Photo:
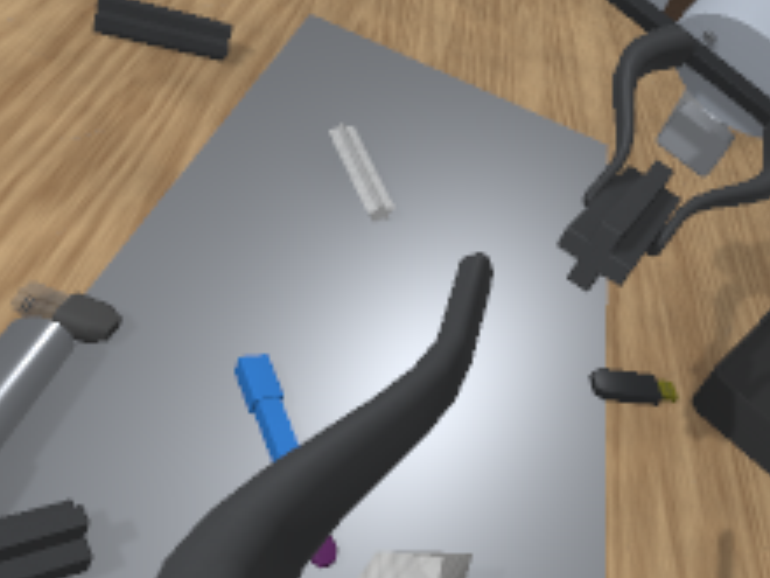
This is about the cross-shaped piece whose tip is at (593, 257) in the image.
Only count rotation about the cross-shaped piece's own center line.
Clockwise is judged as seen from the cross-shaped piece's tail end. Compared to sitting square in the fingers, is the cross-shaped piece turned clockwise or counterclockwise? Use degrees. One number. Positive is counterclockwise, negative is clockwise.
-5
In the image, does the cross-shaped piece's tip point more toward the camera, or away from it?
Toward
